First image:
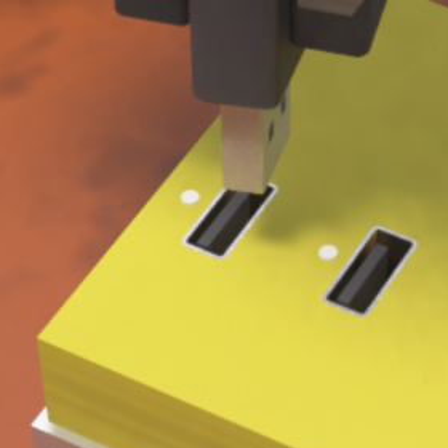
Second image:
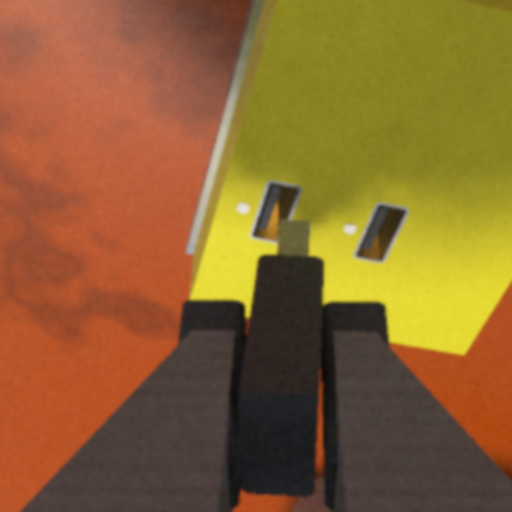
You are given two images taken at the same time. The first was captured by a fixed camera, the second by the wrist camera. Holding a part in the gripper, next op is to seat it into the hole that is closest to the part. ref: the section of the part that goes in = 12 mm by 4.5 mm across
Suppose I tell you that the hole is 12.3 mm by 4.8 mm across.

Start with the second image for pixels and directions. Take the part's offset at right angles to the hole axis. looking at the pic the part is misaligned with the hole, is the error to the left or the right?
to the right
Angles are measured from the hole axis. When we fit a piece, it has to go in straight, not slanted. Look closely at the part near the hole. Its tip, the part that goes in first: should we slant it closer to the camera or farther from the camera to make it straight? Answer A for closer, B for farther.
A
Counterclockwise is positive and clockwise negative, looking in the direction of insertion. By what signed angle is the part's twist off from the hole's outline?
+14°
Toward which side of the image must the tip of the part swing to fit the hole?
Left
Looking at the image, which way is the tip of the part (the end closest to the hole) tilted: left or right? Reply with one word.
right
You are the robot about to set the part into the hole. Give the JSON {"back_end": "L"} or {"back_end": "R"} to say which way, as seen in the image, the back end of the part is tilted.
{"back_end": "L"}
